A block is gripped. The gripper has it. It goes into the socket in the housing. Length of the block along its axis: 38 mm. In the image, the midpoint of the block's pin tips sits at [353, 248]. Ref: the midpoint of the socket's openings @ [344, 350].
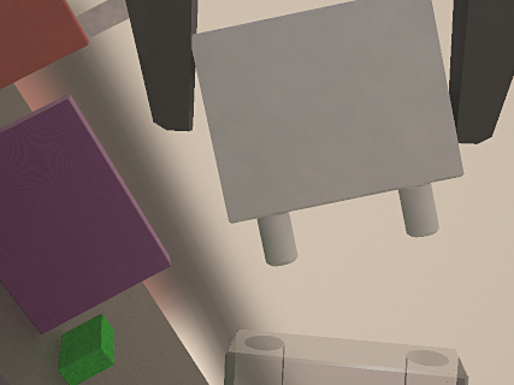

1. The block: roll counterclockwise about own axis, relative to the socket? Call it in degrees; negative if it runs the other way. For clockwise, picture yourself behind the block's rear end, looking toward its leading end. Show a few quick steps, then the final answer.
Across its leading end, its midline runs from [267, 265] to [439, 230]
Matched to the socket, that would run from [268, 262] to [441, 232]
So it's rolled about 8° counterclockwise
Final answer: 8

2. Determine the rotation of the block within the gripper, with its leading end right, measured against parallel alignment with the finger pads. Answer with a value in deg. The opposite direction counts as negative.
14

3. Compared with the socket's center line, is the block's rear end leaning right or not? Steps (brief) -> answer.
Leading end at [353, 248]
30 mm back along its center line: [316, 67]
If it were straight, that would be at [363, 63]
The difference has a component of 46.6 px left
At about 6.29 px/mm, that's 46.6 / 6.29 = 7.4 mm
Its rear end leans asin(7.4 / 30) = 14° that way, so its leading end points right
Final answer: no

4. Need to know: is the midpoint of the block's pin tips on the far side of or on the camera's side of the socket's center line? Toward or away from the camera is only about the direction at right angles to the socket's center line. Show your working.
Leading end at [353, 248], socket at [344, 350]
Gap along the axis ≈ 12.1 mm
Pushed straight in, it lands at [348, 320]
Its miss has a component of 30.1 px away from the camera
Scale that way ≈ 2.26 px/mm
Offset = 30.1 / 2.26 = 13.3 mm
Final answer: far side

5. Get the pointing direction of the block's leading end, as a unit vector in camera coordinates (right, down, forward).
[0.20, 0.98, 0.07]

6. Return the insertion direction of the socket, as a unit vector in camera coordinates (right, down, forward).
[-0.04, 0.99, 0.10]

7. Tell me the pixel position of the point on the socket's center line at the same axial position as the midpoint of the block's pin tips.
[349, 268]
